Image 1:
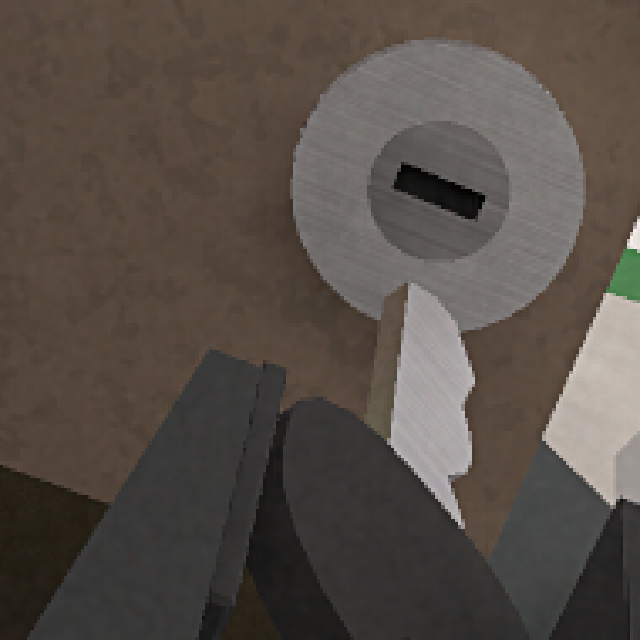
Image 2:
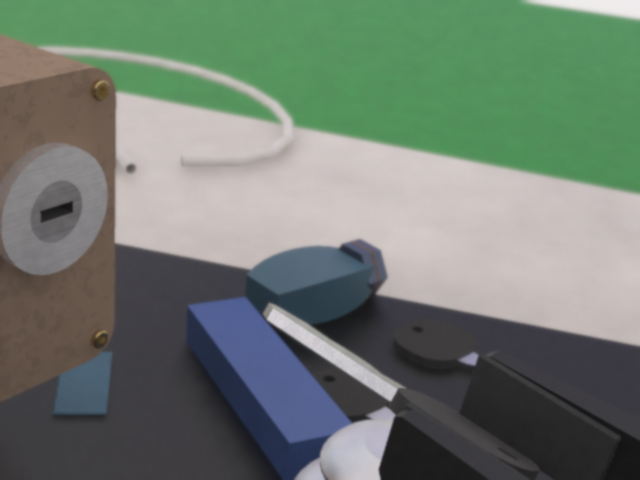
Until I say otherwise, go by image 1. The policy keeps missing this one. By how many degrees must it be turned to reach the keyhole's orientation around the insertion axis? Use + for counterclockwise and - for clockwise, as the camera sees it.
31°

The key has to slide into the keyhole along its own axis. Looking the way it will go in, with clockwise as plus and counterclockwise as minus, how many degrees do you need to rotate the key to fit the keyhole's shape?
-31°

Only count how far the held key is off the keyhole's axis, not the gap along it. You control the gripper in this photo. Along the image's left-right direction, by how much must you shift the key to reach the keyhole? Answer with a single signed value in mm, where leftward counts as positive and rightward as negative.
-2.3 mm

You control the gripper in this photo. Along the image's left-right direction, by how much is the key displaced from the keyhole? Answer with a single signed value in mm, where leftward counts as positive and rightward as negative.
+2.3 mm

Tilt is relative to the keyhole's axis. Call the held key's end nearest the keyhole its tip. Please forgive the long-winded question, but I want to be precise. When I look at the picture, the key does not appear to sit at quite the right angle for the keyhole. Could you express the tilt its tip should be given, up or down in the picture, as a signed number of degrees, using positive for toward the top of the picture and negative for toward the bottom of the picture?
-8°

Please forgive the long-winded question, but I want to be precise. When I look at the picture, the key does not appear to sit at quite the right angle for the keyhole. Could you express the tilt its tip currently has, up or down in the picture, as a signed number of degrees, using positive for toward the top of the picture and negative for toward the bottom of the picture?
+8°

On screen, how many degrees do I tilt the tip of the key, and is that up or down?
8°, down

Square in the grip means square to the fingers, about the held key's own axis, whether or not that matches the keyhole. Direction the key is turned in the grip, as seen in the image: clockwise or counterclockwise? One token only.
clockwise

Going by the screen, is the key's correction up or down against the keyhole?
The correction is down on the screen.

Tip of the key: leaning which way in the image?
Right

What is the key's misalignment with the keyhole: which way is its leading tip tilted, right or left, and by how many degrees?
Right, 4 degrees

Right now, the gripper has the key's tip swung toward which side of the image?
Right
